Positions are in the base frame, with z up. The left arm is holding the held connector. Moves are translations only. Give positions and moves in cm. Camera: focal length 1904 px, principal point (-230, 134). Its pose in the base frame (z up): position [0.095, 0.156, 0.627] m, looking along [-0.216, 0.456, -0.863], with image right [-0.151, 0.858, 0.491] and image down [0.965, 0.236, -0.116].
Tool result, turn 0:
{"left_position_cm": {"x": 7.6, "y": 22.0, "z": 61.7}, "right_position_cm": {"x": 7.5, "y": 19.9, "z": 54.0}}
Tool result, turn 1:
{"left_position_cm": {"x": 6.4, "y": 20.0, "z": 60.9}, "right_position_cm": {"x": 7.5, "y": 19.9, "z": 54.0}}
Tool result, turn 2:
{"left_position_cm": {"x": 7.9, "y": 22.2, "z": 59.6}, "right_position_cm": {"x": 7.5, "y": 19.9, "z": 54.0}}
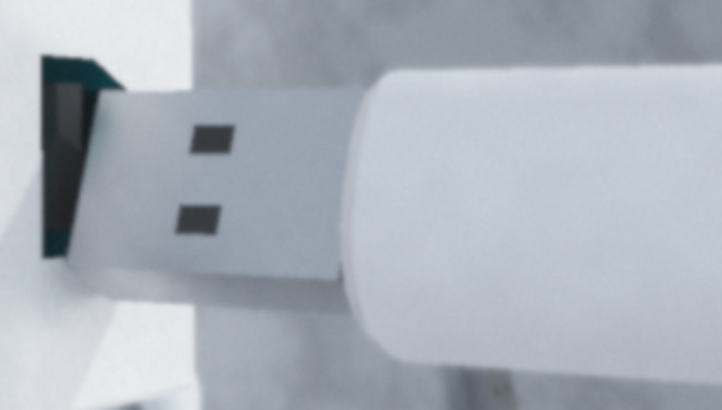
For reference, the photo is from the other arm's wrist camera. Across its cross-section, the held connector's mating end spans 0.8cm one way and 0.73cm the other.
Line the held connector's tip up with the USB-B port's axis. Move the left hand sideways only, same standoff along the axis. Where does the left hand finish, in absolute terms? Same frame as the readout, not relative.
{"x": 7.7, "y": 22.1, "z": 59.7}
